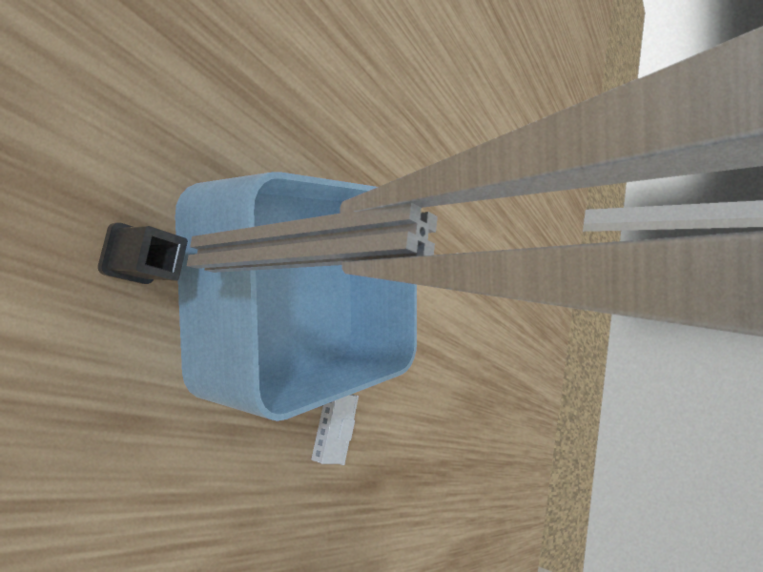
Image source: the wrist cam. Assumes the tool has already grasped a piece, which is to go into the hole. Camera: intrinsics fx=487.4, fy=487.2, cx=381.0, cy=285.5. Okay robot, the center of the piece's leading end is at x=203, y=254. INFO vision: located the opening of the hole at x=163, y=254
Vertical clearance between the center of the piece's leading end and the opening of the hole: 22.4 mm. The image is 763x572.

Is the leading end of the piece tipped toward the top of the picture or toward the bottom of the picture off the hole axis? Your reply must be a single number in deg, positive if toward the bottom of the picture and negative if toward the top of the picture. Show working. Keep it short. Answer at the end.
Leading end at x=203, y=254
50 mm back along its center line: x=301, y=244
If it were straight, that would be at x=310, y=254
The difference has a component of 10.4 px toward the top of the picture
At about 3.7 px/mm, that's 10.4 / 3.7 = 2.8 mm
Its tail end leans asin(2.8 / 50) = 3° that way, so its leading end points toward the bottom of the picture
Answer: +3

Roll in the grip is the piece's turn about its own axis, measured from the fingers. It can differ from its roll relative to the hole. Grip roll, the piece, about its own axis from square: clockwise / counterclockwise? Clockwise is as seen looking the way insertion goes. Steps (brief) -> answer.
Across its leading end, its midline runs from x=200, y=269 to x=205, y=240
Square in the fingers, that would run from x=203, y=269 to x=202, y=239
So it's rolled about 13° clockwise
Answer: clockwise

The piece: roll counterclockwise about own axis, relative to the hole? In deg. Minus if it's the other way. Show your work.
Across its leading end, its midline runs from x=200, y=269 to x=205, y=240
Matched to the hole, that would run from x=200, y=269 to x=206, y=240
So it's rolled about 1° counterclockwise
Answer: +1

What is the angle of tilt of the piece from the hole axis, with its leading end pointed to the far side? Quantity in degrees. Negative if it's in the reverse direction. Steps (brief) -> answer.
If it were straight, the piece would be seen about 33° from end-on
It's seen about 30° from end-on
Its tail end leans 33 - 30 = 3° to the near side, so its leading end points to the far side
Answer: +3

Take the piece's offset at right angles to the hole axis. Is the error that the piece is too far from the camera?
Yes

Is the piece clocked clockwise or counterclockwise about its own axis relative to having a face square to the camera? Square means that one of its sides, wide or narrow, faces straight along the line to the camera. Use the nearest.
clockwise

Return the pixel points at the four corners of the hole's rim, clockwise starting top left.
x=152, y=235, x=179, y=244, x=172, y=271, x=145, y=264

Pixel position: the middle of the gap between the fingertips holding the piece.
x=346, y=238

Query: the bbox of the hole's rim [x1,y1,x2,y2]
[145, 235, 179, 271]

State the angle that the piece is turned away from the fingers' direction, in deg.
0

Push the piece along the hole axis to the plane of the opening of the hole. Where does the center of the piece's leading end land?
x=166, y=254

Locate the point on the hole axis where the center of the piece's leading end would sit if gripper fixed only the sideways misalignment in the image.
x=199, y=254

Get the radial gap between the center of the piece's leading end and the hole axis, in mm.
1.4
